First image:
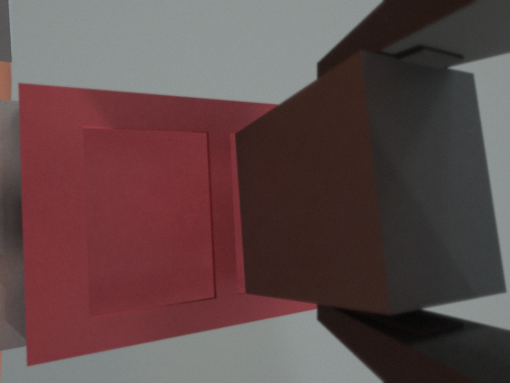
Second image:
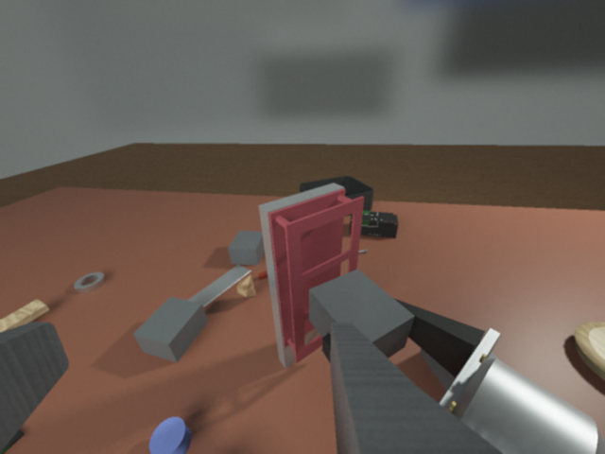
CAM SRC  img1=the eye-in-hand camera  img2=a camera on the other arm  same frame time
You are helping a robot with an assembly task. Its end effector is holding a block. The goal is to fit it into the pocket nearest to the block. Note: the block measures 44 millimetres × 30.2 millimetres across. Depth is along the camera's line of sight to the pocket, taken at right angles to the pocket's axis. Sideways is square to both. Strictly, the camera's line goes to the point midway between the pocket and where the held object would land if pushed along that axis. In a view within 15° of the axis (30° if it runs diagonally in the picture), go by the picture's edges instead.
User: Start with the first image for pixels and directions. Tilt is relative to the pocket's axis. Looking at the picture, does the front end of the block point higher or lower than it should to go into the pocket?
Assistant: lower
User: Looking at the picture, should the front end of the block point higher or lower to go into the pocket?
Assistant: higher
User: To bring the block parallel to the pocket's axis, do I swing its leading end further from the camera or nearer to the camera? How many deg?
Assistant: 0°
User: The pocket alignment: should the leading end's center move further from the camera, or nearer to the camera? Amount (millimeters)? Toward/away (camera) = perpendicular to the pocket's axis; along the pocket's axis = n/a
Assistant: Further, 2.8 mm
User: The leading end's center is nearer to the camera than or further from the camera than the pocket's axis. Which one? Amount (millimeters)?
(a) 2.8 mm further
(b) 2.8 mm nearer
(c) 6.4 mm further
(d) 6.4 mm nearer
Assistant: b
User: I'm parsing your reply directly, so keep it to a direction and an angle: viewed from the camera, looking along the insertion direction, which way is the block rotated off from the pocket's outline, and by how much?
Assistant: clockwise 2°
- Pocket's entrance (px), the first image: (282, 210)
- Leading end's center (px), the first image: (286, 210)
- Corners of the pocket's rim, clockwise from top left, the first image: (229, 132), (321, 136), (330, 280), (237, 294)
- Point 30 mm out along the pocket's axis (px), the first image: (347, 208)
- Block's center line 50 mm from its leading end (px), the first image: (428, 179)
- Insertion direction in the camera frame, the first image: [-0.47, 0.06, 0.88]
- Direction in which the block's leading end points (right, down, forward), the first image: [-0.46, 0.15, 0.88]
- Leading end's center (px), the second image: (333, 293)
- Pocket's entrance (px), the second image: (327, 285)
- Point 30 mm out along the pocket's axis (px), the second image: (356, 310)
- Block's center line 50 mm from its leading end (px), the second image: (382, 345)
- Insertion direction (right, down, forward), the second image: [-0.58, -0.39, 0.71]
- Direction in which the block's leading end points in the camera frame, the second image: [-0.50, -0.42, 0.76]
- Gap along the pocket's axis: 6.9 mm
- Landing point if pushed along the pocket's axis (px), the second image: (327, 288)
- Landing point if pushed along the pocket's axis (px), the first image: (274, 210)
